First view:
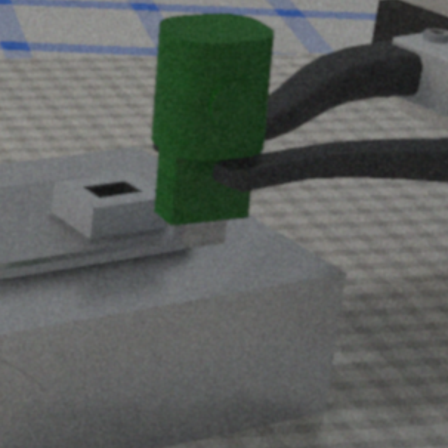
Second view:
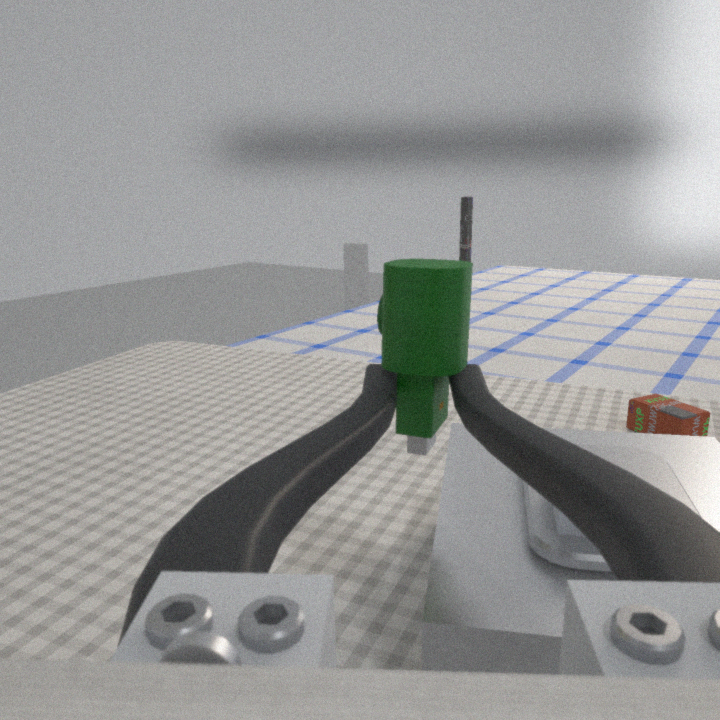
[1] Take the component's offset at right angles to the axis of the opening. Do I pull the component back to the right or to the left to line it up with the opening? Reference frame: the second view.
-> right
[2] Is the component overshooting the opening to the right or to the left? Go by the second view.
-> left
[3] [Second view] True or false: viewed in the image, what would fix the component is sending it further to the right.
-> True
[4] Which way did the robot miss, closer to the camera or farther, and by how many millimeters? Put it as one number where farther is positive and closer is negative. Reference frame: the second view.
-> +3.4 mm
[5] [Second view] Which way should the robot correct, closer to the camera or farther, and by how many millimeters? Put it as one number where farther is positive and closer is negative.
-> -3.4 mm
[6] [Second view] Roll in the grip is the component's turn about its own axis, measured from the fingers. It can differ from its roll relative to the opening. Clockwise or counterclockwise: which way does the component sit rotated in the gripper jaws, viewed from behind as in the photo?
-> Clockwise
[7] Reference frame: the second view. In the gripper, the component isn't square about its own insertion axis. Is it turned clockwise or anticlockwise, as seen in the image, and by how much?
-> clockwise, 17°
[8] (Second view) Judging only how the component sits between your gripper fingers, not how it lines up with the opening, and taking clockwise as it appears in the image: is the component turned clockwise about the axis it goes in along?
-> Yes
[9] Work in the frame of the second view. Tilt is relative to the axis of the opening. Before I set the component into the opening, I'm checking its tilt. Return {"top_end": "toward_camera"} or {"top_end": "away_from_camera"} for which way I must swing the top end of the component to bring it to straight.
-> {"top_end": "toward_camera"}
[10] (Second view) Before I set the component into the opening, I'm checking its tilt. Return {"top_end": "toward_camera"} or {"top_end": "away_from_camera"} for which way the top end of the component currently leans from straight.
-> {"top_end": "away_from_camera"}
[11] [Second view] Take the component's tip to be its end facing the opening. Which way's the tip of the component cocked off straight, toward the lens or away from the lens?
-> Toward
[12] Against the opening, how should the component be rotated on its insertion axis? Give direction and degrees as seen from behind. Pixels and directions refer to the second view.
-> Anticlockwise 10°
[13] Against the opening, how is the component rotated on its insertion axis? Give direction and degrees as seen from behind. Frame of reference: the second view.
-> Clockwise 10°
